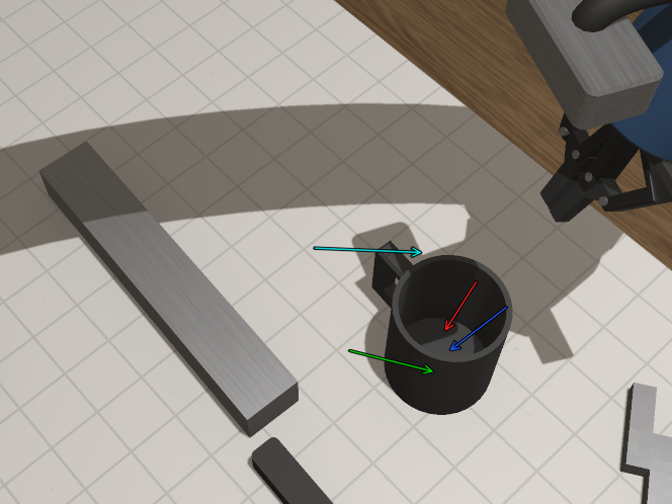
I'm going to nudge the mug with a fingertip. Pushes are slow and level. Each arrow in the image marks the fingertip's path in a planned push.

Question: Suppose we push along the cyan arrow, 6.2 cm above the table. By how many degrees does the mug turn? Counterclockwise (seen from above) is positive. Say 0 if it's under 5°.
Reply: -33
